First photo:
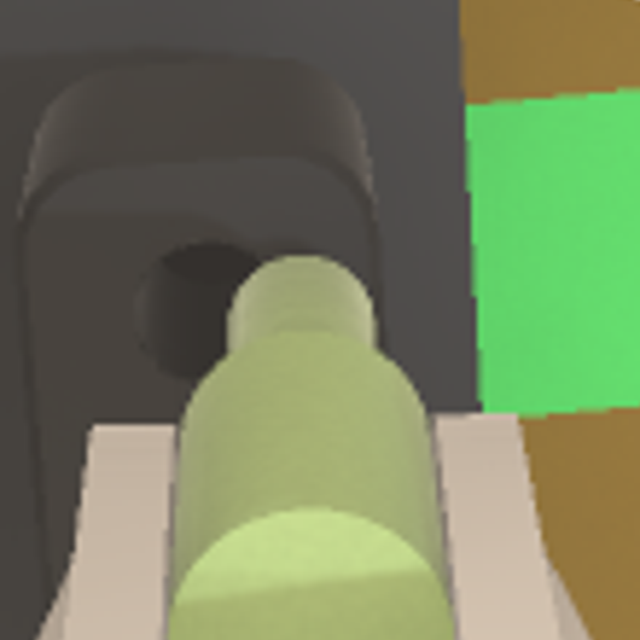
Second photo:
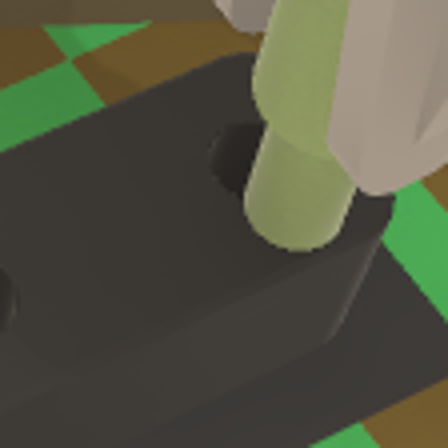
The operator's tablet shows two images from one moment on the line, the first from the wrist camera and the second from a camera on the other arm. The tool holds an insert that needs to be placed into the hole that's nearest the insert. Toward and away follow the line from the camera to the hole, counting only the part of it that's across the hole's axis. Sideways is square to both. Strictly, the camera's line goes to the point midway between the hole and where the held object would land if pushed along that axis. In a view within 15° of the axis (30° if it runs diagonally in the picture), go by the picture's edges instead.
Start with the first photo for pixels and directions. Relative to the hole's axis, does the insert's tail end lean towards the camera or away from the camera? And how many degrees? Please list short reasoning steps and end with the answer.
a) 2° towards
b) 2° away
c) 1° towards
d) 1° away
If it were straight, the insert would be seen about 21° from end-on
It's seen about 23° from end-on
Its tail end leans 23 - 21 = 2° away from the camera, so its tip points towards the camera
So: b
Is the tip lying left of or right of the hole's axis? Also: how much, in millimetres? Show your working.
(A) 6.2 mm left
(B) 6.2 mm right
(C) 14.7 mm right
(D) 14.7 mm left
Tip at (301, 320), hole at (209, 314)
Gap along the axis ≈ 0.3 mm
Pushed straight in, it lands at (301, 318)
Its miss has a component of 91.7 px right
Scale that way ≈ 14.84 px/mm
Offset = 91.7 / 14.84 = 6.2 mm
So: B
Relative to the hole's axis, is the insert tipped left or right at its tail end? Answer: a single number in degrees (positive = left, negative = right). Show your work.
Tip at (301, 320)
30 mm back along its center line: (307, 532)
If it were straight, that would be at (315, 514)
The difference has a component of 7.8 px left
At about 17.57 px/mm, that's 7.8 / 17.57 = 0.4 mm
Its tail end leans asin(0.4 / 30) = 1° that way, so its tip points right
So: +1
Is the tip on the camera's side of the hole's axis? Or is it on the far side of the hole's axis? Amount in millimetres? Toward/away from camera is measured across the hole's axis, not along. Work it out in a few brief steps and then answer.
The first photo: tip at (301, 320), hole at (209, 314)
The second photo: tip at (292, 210), hole at (260, 162)
Let g be the gap along the axis, d the offset away from the first photo's camera, and s the offset to the right in the first photo
s ≈ 6.2 mm
In the first photo it looks 0.3 mm out along the axis: 0.36 g + 0.93 d - 0.04 s = 0.3
In the second photo it looks -3.1 mm out along the axis: 0.62 g - 0.61 d - 0.49 s = -3.1
Solving: g = 0.3 mm, d = 0.5 mm
So: Far side, 0.5 mm
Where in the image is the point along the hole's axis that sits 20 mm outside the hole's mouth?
(207, 435)
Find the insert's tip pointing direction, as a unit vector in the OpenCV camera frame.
[-0.02, -0.20, 0.98]
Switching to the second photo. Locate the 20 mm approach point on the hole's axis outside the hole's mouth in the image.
(310, 39)
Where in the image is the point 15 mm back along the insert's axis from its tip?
(325, 120)
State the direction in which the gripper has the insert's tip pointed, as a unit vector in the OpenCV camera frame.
[-0.04, 0.65, 0.76]
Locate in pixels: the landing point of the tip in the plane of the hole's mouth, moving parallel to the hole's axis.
(291, 212)
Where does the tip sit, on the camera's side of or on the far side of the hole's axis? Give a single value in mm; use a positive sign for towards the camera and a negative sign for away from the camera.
+4.2
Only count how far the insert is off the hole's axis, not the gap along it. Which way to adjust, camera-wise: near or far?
Far.
